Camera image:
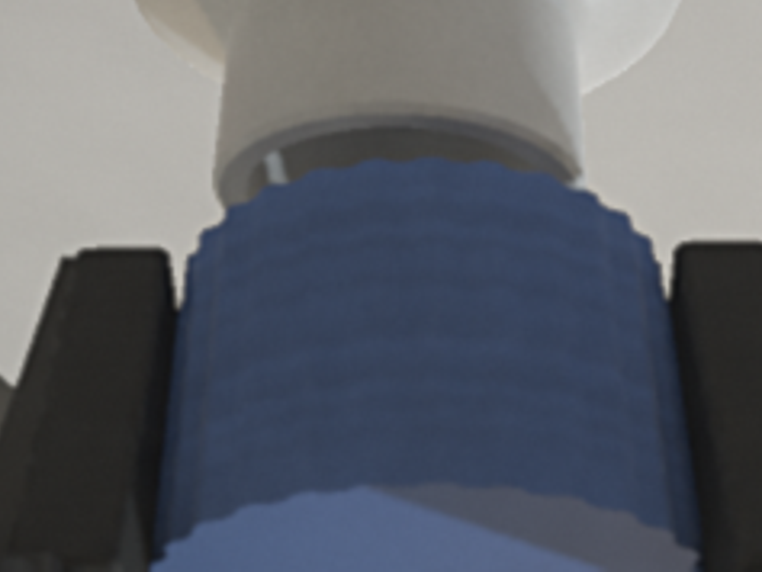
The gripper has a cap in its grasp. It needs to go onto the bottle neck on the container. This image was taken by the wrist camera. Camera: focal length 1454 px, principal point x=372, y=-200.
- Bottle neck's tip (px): x=398, y=200
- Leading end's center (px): x=422, y=289
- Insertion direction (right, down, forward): [0.03, -0.76, 0.65]
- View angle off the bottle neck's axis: 65°
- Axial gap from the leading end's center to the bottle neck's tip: 9.2 mm
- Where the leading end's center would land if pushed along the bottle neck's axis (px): x=423, y=197
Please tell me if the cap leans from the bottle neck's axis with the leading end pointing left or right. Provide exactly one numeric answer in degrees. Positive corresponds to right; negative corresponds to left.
-1
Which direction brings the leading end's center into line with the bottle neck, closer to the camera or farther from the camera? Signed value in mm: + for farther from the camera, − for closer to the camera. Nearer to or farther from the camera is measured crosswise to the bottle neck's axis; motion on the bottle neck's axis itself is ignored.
+0.8
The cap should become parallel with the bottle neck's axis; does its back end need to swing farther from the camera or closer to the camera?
Farther
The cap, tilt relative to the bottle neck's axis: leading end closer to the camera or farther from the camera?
Farther
